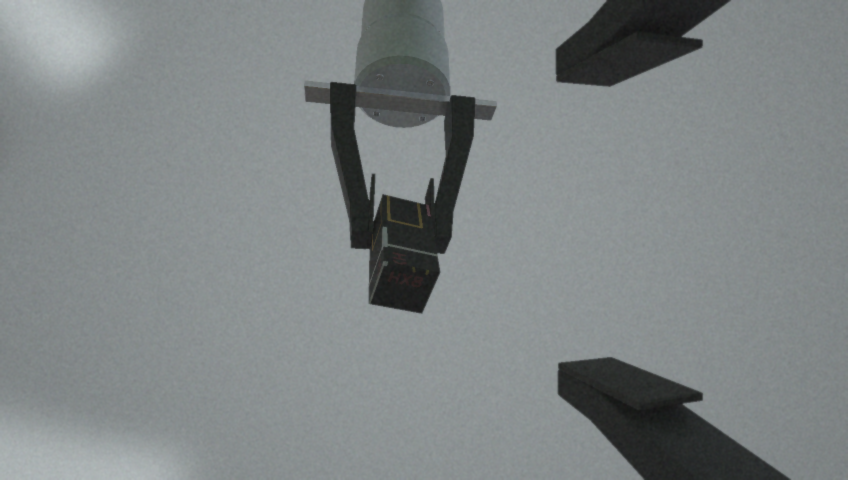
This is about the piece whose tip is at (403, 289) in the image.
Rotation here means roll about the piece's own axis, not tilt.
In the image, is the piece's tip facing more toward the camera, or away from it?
toward

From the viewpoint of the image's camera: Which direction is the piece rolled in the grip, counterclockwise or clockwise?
clockwise
